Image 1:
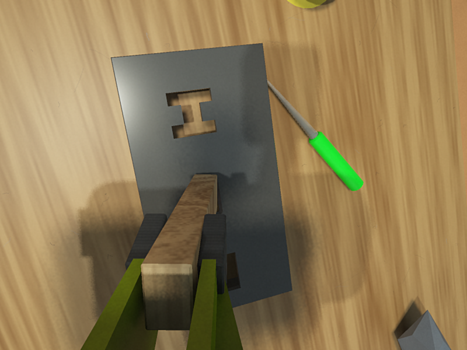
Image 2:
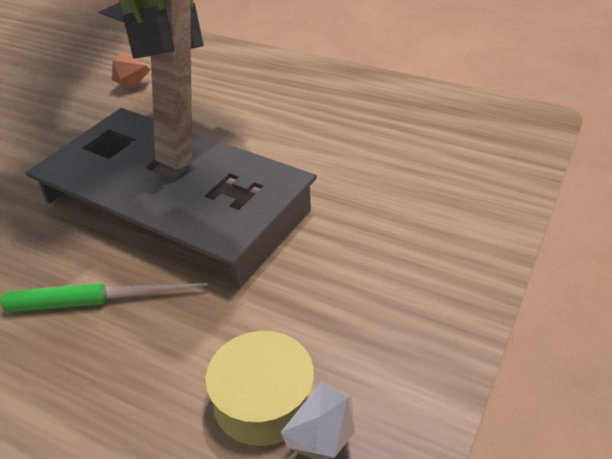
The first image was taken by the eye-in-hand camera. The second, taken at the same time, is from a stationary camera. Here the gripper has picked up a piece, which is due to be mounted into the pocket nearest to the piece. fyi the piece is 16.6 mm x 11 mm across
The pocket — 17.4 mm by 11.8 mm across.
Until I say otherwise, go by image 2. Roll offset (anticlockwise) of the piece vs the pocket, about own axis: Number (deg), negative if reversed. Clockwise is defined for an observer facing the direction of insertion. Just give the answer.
-8
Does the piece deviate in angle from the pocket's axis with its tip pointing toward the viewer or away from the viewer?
toward
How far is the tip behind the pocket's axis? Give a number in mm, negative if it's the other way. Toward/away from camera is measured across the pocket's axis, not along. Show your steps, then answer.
Image 2: tip at [173, 162], pocket at [168, 166]
Image 1: tip at [205, 190], pocket at [206, 198]
Let g be the gap along the axis, d the offset away from image 2's camera, and s the offset to the right in image 2
s ≈ 3.1 mm
In image 2 it looks 1.1 mm out along the axis: 0.82 g + 0.58 d = 1.1
In image 1 it looks 2.1 mm across the axis (right is positive): -0.94 d - 0.35 s = 2.1
Solving: g = 3.7 mm, d = -3.4 mm
Answer: -3.4
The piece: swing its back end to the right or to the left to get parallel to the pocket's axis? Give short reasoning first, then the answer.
Tip at [173, 162]
50 mm back along its center line: [171, 64]
If it were straight, that would be at [154, 74]
The difference has a component of 18.8 px to the right
At about 2.17 px/mm, that's 18.8 / 2.17 = 8.7 mm
Its back end leans asin(8.7 / 50) = 10° that way, so its tip points to the left
Answer: left
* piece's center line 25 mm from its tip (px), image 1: [199, 207]
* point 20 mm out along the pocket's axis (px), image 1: [213, 208]
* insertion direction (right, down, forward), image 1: [-0.25, -0.14, 0.96]
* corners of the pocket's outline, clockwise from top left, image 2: [148, 167], [162, 155], [188, 165], [173, 177]
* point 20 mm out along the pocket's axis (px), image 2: [160, 133]
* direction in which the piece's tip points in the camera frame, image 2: [-0.07, 0.88, 0.47]
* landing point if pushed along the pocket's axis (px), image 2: [175, 168]
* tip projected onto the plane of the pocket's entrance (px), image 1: [204, 189]
